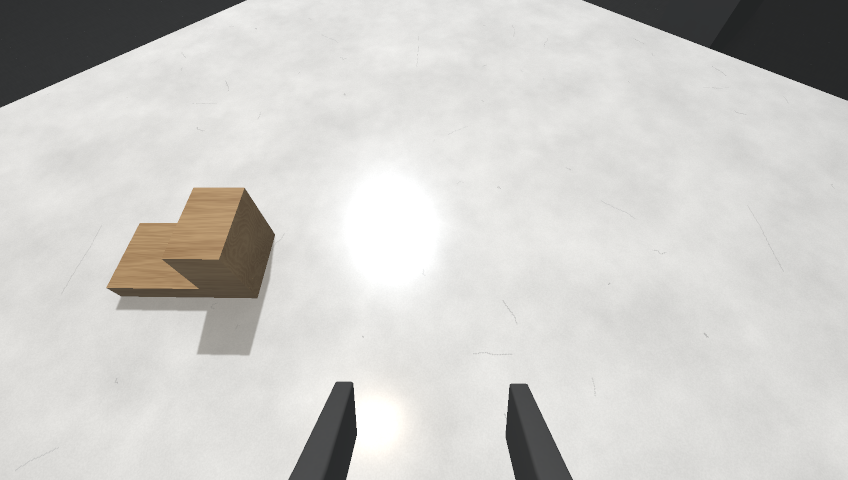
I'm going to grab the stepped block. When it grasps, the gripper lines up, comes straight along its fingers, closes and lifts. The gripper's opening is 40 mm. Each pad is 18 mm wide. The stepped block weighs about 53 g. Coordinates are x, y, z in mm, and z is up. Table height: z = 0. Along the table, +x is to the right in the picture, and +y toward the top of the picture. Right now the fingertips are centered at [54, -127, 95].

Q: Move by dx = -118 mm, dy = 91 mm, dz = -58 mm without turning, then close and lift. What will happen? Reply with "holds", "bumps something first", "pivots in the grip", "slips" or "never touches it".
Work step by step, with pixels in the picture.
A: Open fingertips: [168, 238] and [243, 239]
Their height above the table: 38 mm
Way in: clear.
The fingers overlap it by 19 mm from their tips.
Width at the pads: 28 mm
Once gripped, the pads press on it head-on.
Weight: about 53 g
Center of mass: [208, 249]
The pads can hold that.
Answer: holds

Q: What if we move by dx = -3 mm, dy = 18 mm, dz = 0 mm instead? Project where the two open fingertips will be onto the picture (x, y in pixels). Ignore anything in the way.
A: [352, 343] and [490, 344]
